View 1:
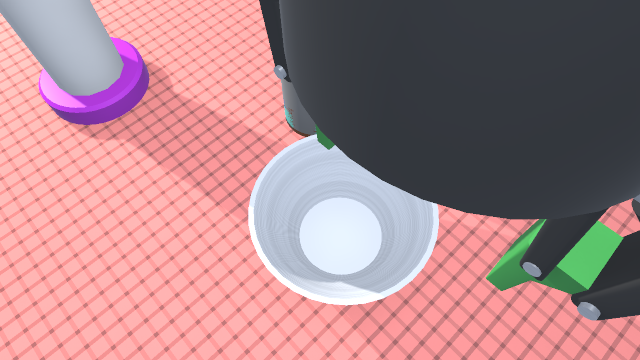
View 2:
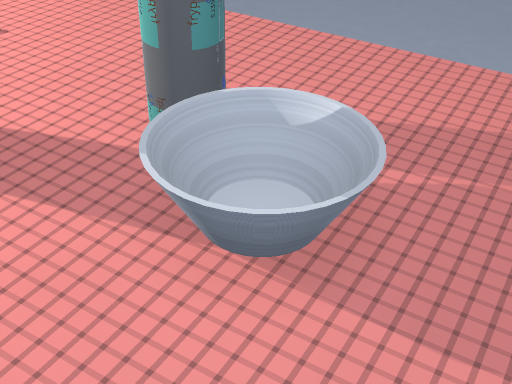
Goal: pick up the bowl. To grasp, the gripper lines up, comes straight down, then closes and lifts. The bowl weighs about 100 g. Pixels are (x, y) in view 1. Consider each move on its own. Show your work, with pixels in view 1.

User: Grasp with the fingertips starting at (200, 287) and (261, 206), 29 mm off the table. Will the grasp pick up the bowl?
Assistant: Way in: a finger hits the bowl at (255, 182).
Answer: No

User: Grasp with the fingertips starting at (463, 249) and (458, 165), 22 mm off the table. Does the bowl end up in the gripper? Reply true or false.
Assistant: Way in: clear.
Between the pads: nothing. They close 14 mm to the side of it.
Answer: false
